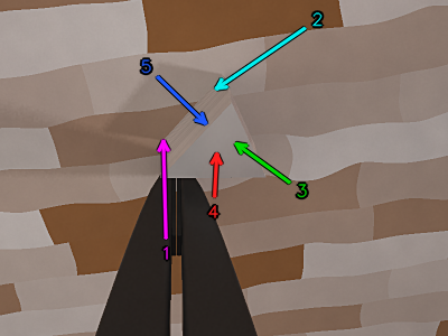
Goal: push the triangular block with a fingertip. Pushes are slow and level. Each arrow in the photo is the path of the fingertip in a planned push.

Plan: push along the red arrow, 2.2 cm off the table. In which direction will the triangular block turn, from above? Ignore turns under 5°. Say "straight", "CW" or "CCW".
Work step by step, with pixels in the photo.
The push goes from (214, 196) to (216, 154).
In the photo, it goes mostly up.
The center of mass is at (215, 135). Projected to the push's height, it's at (217, 142).
The push's line passes through the center of mass.
Pushing up, through the center of mass, slides it with almost no turn.
Answer: straight
